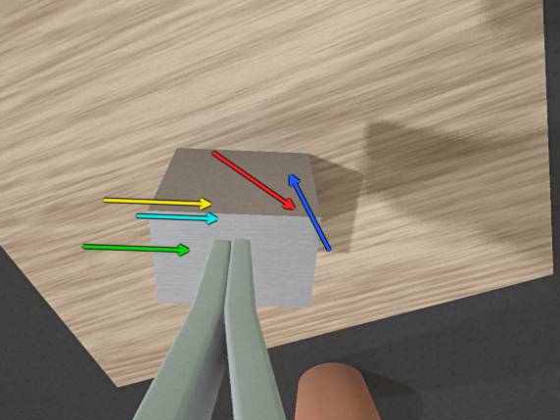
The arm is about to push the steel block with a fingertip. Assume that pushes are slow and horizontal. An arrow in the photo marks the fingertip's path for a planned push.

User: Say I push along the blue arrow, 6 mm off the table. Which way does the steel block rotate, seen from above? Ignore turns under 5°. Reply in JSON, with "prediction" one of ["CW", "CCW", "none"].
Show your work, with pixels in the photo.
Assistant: The push goes from (328, 249) to (291, 176).
In the photo, it goes mostly up.
The center of mass is at (238, 222). Projected to the push's height, it's at (241, 195).
The push's line passes right of the center of mass.
Pushing up, right of the center of mass, turns it counterclockwise.
Answer: {"prediction": "CCW"}
